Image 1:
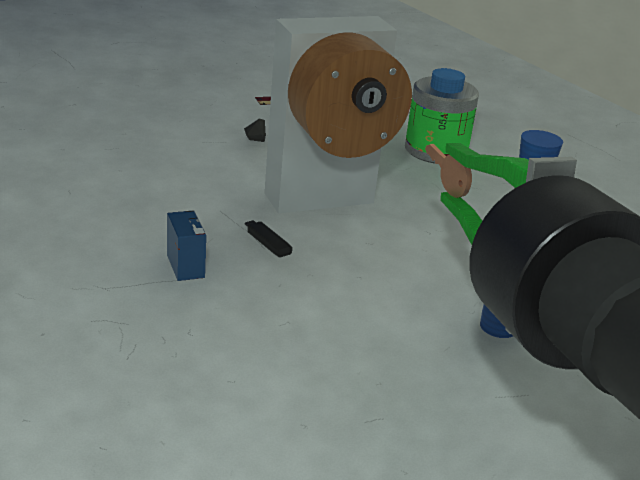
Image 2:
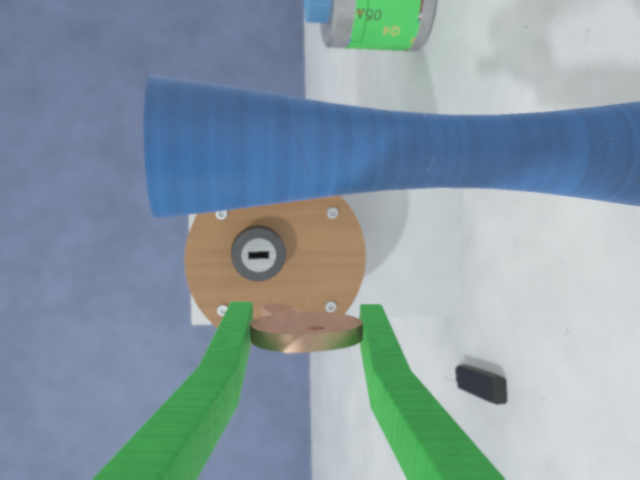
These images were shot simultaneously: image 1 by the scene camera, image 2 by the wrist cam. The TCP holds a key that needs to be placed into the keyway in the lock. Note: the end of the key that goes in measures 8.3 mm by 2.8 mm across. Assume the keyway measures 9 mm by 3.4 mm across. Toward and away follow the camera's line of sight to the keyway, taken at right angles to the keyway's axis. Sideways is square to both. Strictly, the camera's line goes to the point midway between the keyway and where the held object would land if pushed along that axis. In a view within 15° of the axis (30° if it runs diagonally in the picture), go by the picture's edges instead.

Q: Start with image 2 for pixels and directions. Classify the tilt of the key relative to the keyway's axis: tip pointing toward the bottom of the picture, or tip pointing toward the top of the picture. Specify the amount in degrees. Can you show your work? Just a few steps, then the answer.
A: Tip at (274, 308)
30 mm back along its center line: (304, 329)
If it were straight, that would be at (284, 348)
The difference has a component of 16.9 px toward the top of the picture
At about 4.18 px/mm, that's 16.9 / 4.18 = 4.0 mm
Its tail end leans asin(4.0 / 30) = 8° that way, so its tip points toward the bottom of the picture
=> down, 8°

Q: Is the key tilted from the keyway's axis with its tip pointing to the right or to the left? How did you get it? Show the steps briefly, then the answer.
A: Tip at (274, 308)
30 mm back along its center line: (304, 329)
If it were straight, that would be at (284, 348)
The difference has a component of 20.6 px to the right
At about 4.38 px/mm, that's 20.6 / 4.38 = 4.7 mm
Its tail end leans asin(4.7 / 30) = 9° that way, so its tip points to the left
=> left

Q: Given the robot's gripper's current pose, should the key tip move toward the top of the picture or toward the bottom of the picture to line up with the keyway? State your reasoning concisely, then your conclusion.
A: Tip at (274, 308), keyway at (258, 255)
Gap along the axis ≈ 80.0 mm
Pushed straight in, it lands at (258, 251)
Its miss has a component of 4.1 px toward the top of the picture
Scale that way ≈ 2.33 px/mm
Offset = 4.1 / 2.33 = 1.8 mm
=> down
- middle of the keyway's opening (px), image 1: (371, 97)
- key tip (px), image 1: (427, 147)
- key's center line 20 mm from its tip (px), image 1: (445, 165)
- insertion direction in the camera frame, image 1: [-0.36, -0.50, 0.79]
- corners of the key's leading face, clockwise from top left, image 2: (269, 303), (278, 303), (278, 313), (269, 313)
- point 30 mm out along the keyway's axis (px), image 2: (263, 272)
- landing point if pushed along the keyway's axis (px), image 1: (373, 97)

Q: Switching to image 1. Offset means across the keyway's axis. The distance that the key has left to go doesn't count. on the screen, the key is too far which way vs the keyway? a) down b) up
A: b

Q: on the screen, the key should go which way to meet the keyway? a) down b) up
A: a
